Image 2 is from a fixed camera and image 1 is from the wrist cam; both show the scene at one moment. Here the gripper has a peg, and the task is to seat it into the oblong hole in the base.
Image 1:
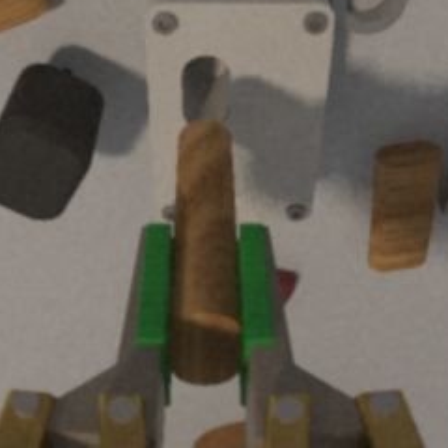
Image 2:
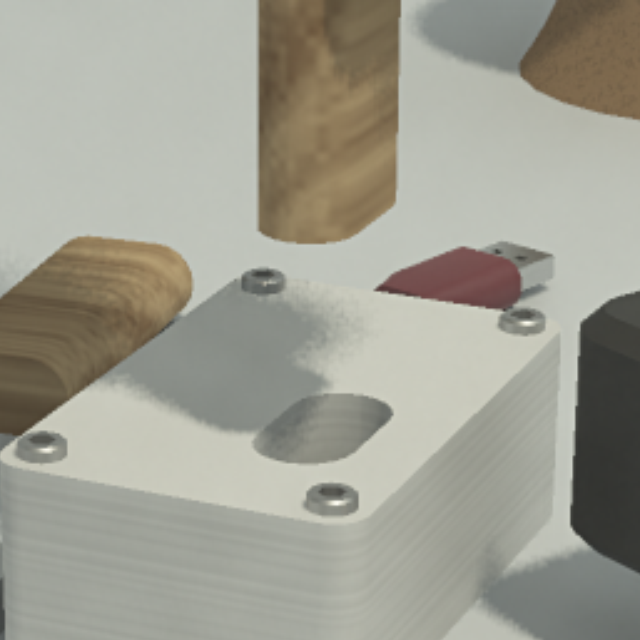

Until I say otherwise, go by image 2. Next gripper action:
It's lined up and straight, so slide it straight in.
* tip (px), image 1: (205, 159)
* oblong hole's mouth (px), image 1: (206, 94)
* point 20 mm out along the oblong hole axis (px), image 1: (206, 136)
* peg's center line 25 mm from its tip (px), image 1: (205, 229)
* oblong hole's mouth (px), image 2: (323, 427)
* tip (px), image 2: (327, 213)
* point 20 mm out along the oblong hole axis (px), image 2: (325, 286)
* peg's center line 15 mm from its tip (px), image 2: (328, 101)
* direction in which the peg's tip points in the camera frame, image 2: [-0.01, 0.90, 0.43]
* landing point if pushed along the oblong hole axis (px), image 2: (324, 428)
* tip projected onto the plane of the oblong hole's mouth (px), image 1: (205, 93)
